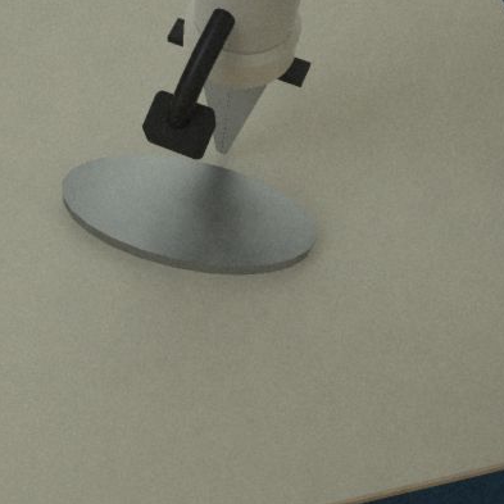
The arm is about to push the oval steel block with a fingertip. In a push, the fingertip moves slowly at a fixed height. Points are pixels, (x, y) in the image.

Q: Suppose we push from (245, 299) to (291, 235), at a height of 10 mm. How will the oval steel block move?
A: It slides, and turns counterclockwise by about 15° (seen from above).

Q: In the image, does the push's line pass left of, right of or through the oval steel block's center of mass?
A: Right of it

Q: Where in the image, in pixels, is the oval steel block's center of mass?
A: (186, 213)

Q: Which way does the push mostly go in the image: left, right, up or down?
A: up
